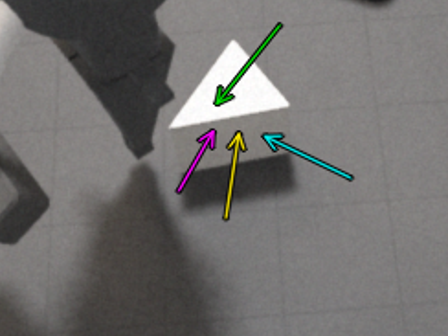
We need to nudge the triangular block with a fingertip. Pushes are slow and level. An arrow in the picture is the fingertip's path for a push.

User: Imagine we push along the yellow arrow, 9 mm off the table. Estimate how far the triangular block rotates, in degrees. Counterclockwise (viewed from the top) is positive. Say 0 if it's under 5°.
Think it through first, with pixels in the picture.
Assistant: The push goes from (225, 218) to (238, 133).
In the picture, it goes mostly up.
The center of mass is at (234, 114). Projected to the push's height, it's at (236, 128).
The push's line passes through the center of mass.
Pushing up, through the center of mass, slides it with almost no turn.
Answer: 0
